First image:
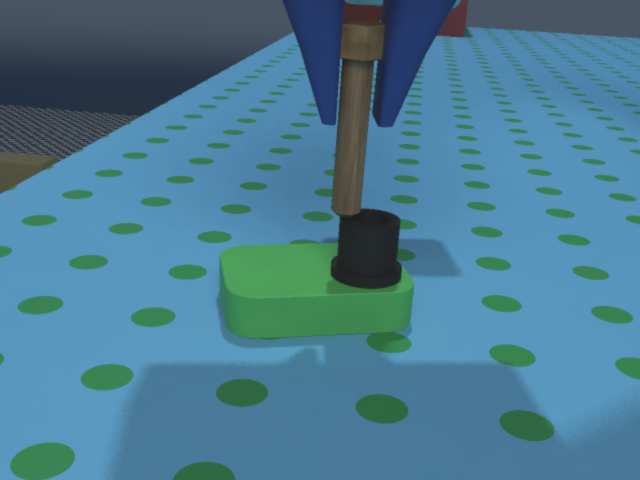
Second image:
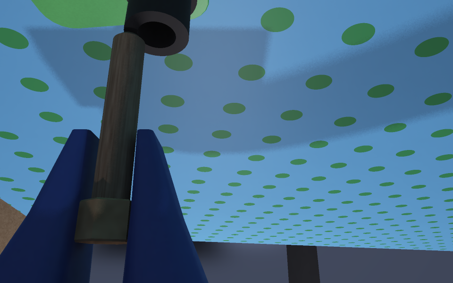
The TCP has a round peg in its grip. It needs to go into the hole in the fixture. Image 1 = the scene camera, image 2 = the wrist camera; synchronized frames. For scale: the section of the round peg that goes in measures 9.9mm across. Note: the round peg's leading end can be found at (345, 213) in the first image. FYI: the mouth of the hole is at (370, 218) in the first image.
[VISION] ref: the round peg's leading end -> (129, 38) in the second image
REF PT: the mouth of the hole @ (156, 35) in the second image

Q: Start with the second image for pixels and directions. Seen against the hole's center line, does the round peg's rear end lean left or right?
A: right
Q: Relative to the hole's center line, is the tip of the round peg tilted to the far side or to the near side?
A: near side
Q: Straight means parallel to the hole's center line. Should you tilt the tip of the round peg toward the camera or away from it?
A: away
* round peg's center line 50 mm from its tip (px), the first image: (357, 63)
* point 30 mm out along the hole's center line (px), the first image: (376, 130)
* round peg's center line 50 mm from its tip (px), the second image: (111, 194)
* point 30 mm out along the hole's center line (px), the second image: (147, 117)
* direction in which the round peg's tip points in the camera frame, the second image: [0.00, -0.94, 0.34]
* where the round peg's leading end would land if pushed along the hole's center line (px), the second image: (130, 34)
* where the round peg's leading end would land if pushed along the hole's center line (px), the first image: (345, 217)
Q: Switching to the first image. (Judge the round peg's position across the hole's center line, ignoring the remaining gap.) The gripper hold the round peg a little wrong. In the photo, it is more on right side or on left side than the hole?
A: Left side
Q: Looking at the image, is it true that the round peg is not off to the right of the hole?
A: Yes
